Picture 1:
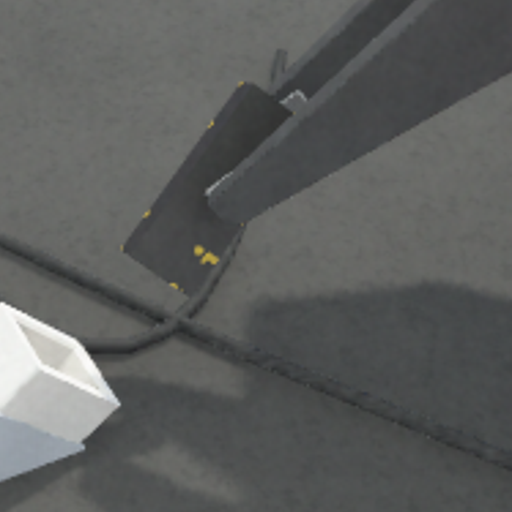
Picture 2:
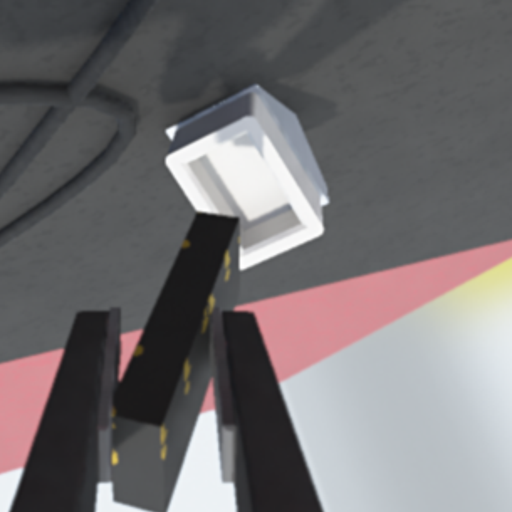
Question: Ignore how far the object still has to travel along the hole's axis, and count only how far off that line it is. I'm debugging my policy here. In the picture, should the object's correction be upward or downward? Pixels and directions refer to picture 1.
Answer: Upward
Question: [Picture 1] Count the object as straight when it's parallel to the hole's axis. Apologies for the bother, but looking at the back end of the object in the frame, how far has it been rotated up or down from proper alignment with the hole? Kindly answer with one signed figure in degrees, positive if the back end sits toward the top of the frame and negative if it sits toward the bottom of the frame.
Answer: +9°
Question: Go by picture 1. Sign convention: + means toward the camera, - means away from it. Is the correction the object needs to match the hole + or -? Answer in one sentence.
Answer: The correction is +.
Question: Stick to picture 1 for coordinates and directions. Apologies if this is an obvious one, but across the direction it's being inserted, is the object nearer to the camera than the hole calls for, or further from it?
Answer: further
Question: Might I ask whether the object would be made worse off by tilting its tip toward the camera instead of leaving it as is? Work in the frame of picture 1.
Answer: Yes
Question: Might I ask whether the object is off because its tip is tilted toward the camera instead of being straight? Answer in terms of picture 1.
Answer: Yes
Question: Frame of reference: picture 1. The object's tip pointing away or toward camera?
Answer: toward
